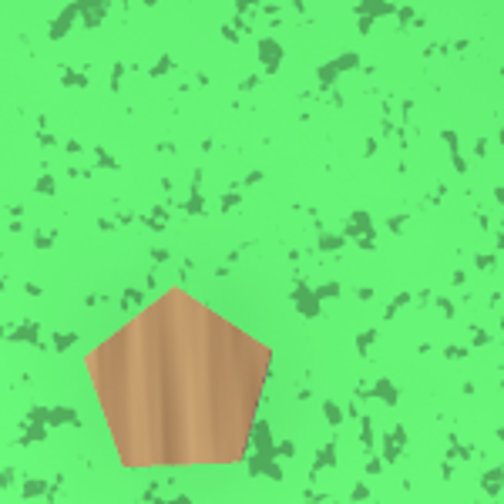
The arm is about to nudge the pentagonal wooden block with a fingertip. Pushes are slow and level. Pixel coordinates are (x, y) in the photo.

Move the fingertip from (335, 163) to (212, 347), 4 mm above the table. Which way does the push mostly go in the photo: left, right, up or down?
down

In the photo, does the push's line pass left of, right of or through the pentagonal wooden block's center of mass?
Through it

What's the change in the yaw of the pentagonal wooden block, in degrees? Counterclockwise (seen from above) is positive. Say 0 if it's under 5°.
0
